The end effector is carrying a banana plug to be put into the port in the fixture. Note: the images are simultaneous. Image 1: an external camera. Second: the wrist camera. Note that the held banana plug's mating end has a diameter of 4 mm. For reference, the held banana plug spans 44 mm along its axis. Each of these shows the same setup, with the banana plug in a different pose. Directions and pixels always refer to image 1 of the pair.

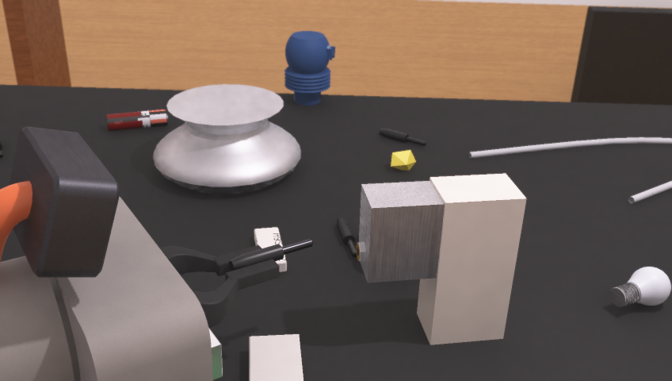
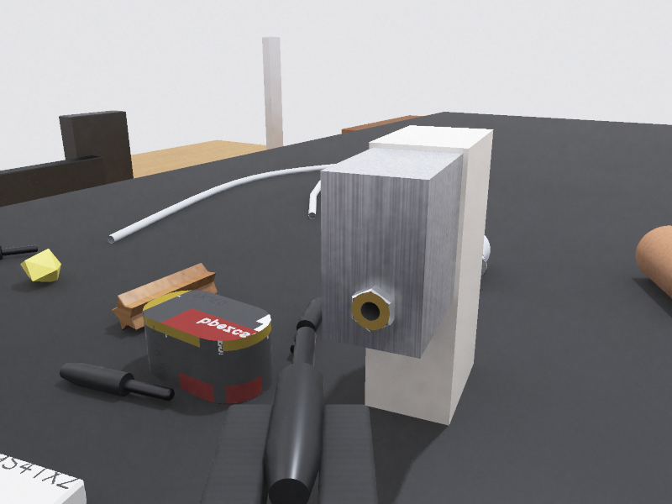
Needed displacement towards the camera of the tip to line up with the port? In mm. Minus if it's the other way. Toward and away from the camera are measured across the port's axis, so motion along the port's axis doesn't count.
2

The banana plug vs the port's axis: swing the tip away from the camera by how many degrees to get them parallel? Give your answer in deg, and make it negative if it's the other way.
-20.2

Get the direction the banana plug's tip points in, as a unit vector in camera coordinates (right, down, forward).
[0.84, -0.22, 0.49]

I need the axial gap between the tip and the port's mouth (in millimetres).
23

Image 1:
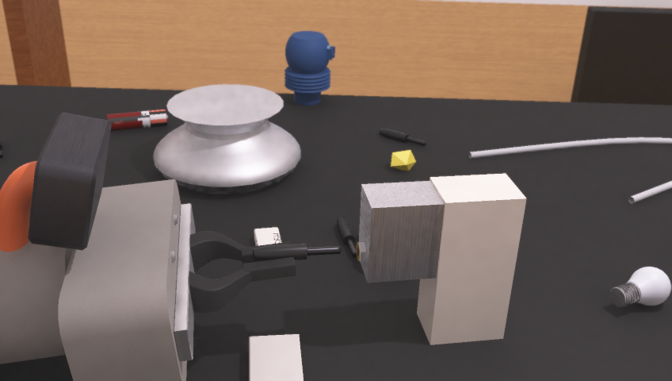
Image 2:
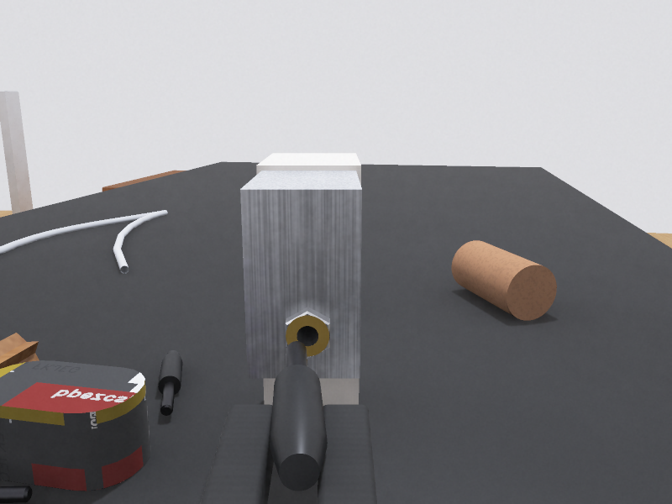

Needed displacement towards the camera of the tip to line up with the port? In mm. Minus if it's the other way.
1

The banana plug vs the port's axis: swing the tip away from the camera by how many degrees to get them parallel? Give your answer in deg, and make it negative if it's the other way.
-5.5

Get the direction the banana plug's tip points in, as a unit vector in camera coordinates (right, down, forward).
[0.97, -0.03, 0.25]

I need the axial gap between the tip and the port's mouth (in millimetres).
9

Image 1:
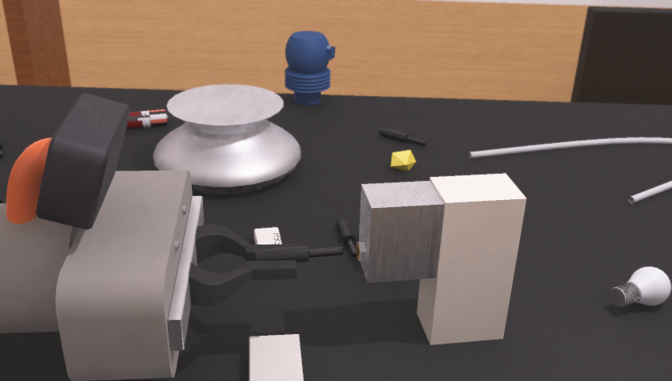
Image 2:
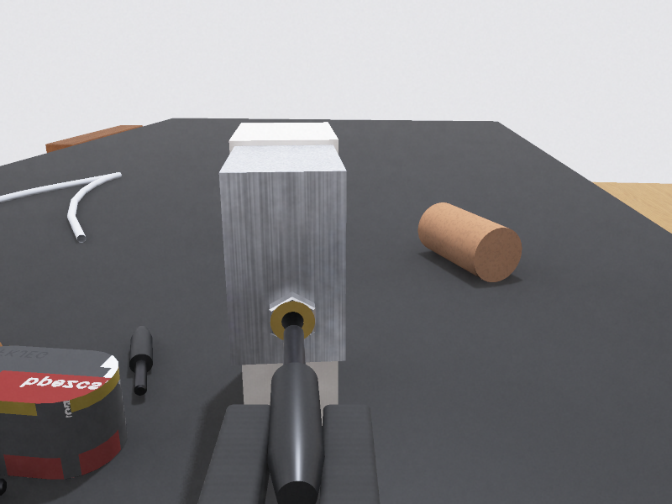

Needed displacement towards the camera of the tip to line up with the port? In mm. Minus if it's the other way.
-1

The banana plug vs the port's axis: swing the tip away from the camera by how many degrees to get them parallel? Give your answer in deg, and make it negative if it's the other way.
0.6

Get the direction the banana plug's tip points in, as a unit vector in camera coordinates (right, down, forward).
[0.99, -0.07, 0.15]

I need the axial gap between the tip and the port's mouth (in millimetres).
7

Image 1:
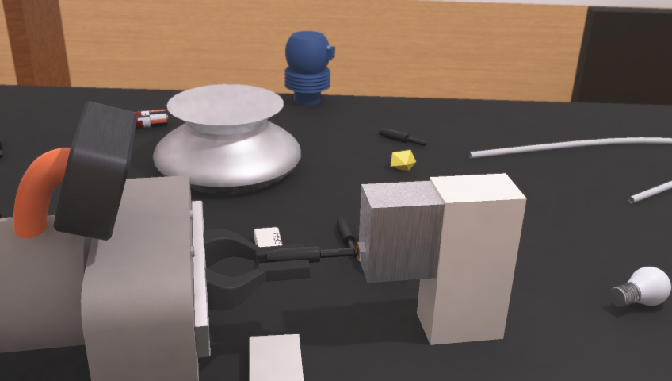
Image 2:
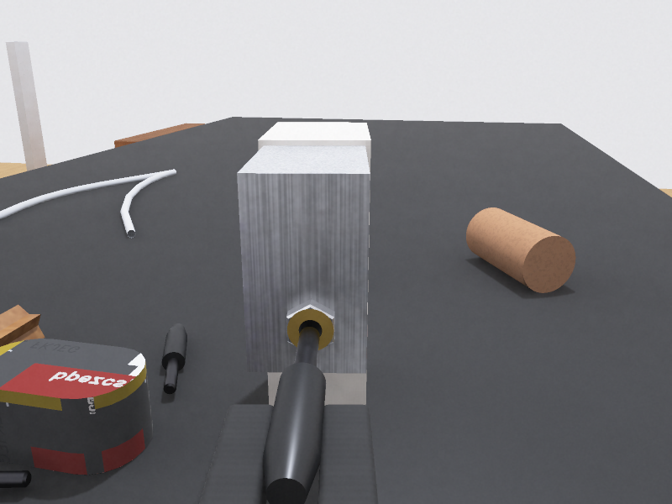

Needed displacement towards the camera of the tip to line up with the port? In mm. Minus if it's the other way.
0

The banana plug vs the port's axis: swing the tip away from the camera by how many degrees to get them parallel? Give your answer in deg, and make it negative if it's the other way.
0.0

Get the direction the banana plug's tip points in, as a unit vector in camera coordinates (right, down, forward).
[0.99, -0.05, 0.15]

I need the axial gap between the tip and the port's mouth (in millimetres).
2

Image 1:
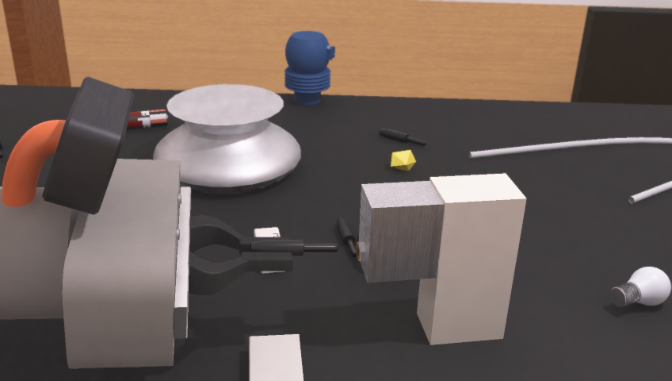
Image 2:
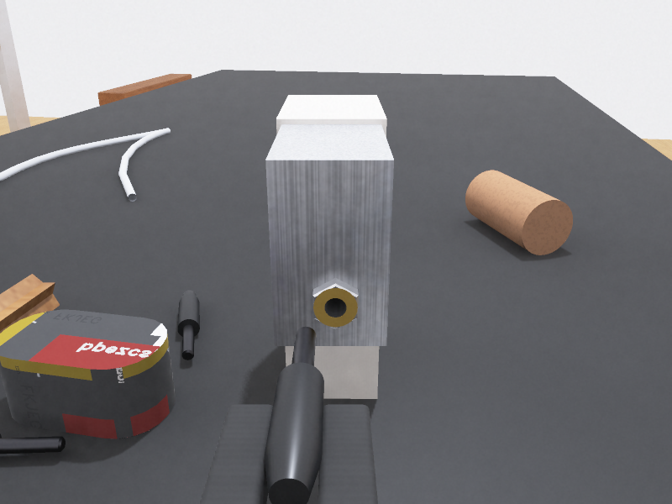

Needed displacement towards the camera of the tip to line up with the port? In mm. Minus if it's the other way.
5

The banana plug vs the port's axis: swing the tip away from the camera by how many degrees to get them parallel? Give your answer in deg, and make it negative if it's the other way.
-2.6

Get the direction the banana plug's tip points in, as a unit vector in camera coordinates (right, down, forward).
[0.98, 0.02, 0.19]

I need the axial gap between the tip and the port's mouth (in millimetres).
9

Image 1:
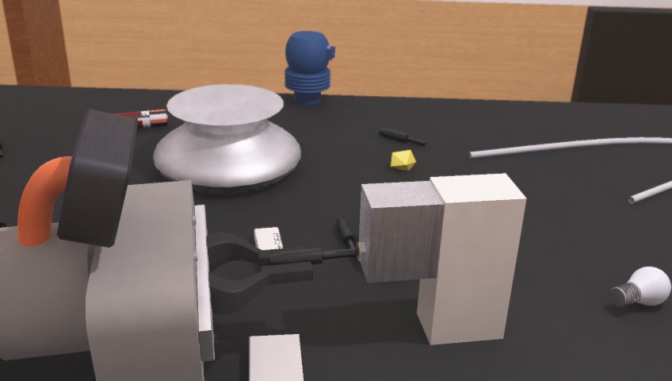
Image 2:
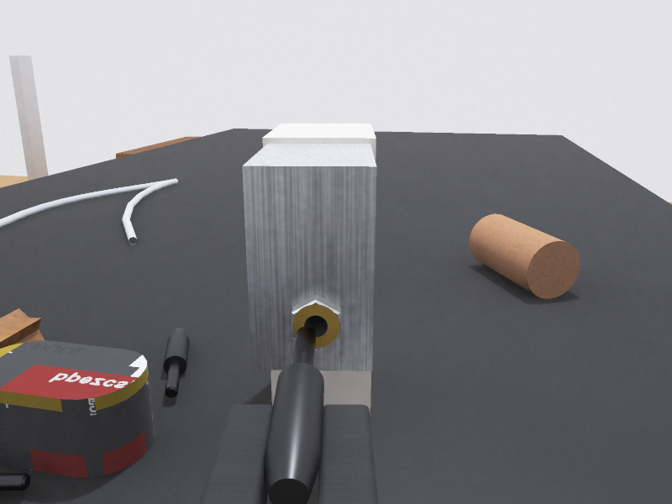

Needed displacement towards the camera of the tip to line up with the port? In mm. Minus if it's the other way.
2

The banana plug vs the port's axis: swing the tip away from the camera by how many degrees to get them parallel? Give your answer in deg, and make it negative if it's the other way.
-0.5

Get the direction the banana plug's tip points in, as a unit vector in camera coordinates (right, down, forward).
[0.98, -0.08, 0.17]

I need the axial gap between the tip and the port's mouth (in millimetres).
0
